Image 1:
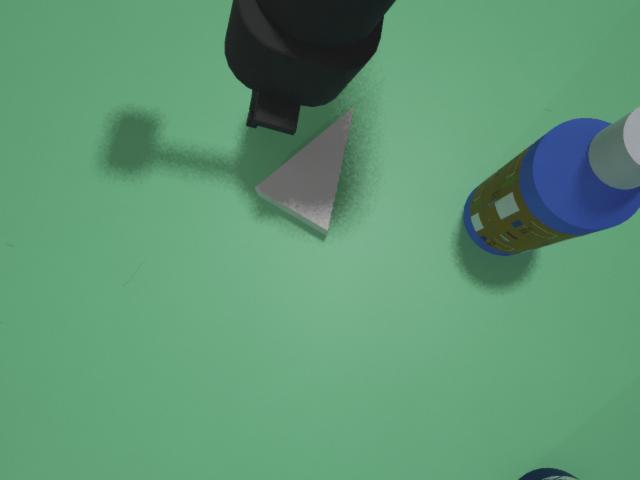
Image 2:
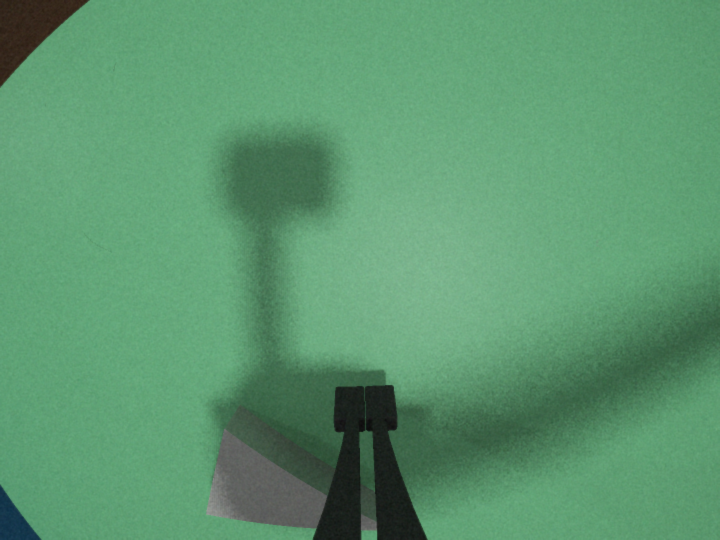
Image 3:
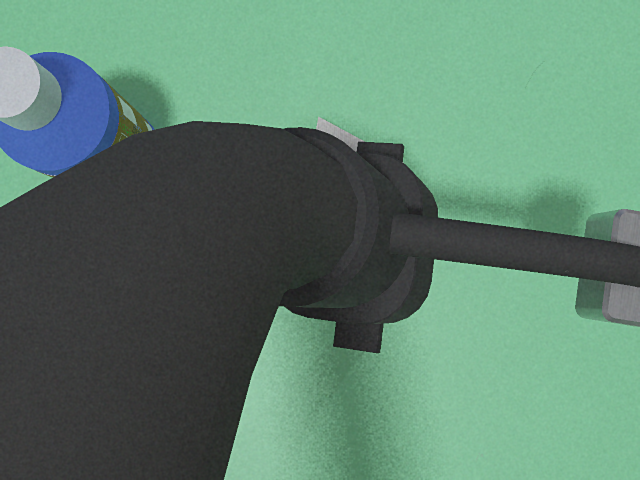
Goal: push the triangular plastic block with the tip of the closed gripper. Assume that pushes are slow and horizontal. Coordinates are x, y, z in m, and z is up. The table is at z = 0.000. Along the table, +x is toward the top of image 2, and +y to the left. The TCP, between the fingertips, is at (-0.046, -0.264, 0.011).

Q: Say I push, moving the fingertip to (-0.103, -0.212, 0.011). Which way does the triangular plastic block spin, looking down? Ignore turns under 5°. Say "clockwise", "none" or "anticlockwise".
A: anticlockwise

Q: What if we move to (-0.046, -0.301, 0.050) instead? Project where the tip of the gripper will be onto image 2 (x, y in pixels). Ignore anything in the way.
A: (490, 440)

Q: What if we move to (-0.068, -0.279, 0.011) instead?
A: (401, 437)

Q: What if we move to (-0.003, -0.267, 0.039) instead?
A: (380, 294)

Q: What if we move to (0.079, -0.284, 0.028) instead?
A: (426, 43)

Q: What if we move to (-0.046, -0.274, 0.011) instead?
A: (392, 392)

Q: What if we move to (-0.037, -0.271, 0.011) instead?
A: (384, 370)
